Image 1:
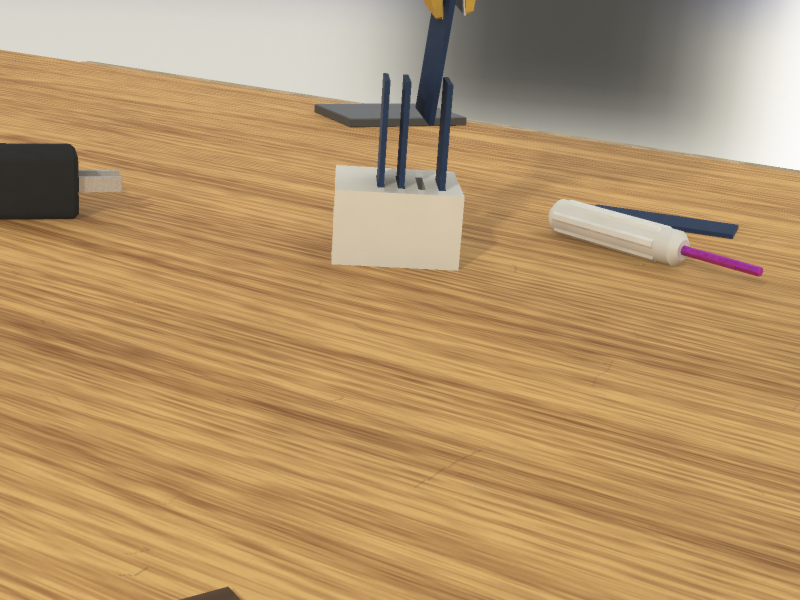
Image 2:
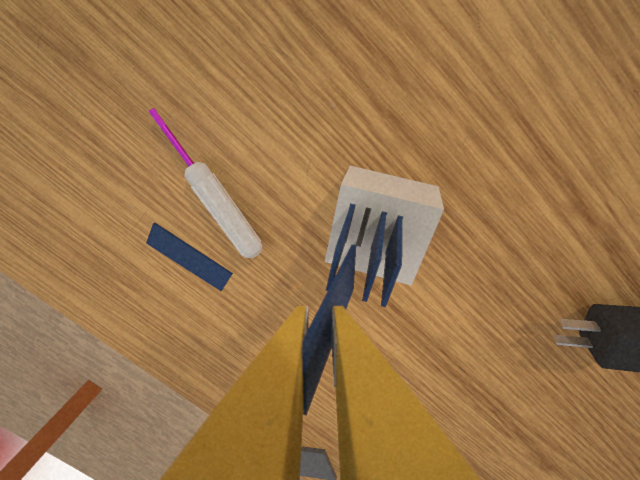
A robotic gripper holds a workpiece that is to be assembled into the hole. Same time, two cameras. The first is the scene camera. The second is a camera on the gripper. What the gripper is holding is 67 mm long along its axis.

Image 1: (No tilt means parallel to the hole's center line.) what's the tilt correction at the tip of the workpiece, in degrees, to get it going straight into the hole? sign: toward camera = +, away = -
+7°

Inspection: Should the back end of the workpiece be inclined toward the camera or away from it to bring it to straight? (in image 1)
The back end should be inclined 7° away from the camera.

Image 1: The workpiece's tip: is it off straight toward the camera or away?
Away, by 7°.

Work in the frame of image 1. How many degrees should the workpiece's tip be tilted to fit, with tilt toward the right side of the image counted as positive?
5°

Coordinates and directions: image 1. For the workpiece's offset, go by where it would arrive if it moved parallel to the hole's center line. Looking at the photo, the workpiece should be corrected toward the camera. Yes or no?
Yes

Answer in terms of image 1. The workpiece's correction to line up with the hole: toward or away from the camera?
Toward
